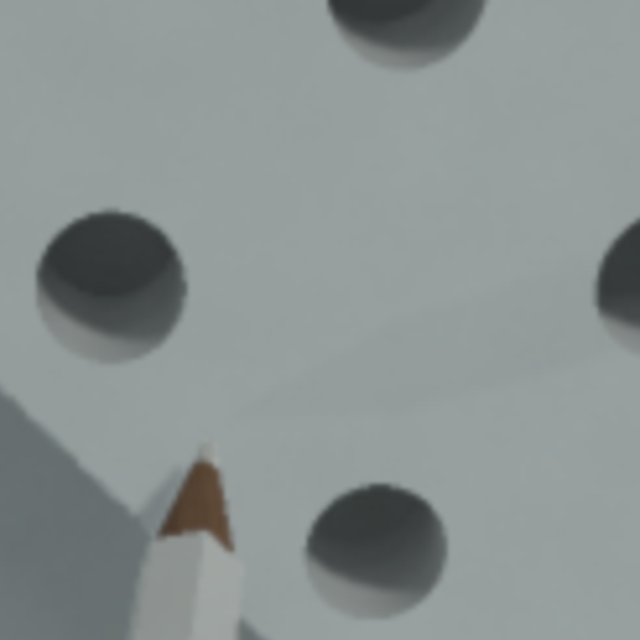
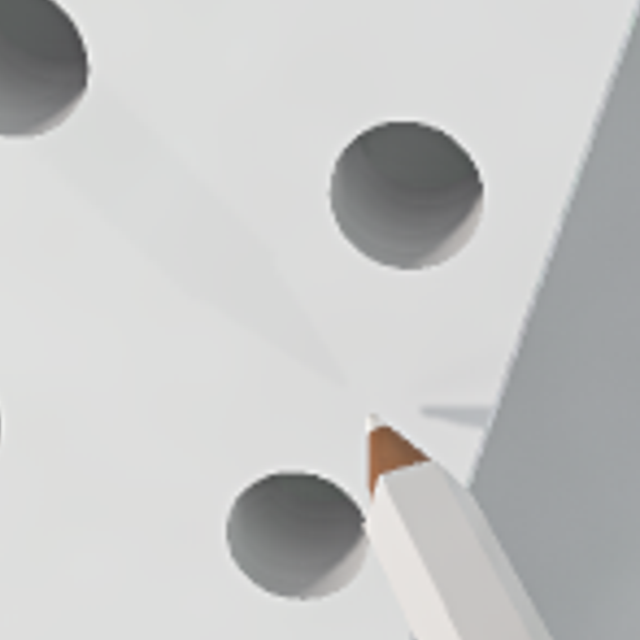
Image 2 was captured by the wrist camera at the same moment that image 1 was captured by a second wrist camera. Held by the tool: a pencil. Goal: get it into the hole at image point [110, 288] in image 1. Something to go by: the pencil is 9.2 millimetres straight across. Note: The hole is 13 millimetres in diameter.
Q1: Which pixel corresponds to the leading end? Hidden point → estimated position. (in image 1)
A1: [208, 443]

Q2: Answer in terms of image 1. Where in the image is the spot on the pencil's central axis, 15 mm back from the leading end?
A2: [194, 546]

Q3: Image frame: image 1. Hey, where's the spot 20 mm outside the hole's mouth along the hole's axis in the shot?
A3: [112, 360]

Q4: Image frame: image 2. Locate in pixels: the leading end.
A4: [371, 418]

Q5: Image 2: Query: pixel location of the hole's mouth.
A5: [297, 536]

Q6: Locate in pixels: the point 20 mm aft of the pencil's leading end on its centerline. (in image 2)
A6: [421, 516]

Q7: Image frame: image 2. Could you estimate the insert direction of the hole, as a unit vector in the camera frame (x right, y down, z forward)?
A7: [0.00, -0.54, 0.84]

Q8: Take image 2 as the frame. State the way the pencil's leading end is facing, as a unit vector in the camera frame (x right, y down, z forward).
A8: [-0.29, -0.52, 0.81]

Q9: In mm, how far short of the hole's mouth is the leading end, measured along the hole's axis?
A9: 3.1 mm

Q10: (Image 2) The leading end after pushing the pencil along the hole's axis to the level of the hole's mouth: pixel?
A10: [374, 404]

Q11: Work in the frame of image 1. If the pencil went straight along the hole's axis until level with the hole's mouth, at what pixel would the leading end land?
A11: [207, 431]

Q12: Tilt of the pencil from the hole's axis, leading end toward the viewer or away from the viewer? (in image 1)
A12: Toward

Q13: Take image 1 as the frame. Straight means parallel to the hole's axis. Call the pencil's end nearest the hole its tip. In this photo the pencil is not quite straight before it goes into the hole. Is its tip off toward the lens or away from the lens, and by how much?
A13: Toward the lens, 15°

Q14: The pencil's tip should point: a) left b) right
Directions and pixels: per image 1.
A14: a

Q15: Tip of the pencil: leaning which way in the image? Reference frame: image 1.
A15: Right

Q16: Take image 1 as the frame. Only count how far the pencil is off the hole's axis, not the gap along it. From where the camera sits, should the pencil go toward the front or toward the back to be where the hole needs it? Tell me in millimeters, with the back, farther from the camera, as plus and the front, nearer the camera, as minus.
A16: -13.2 mm
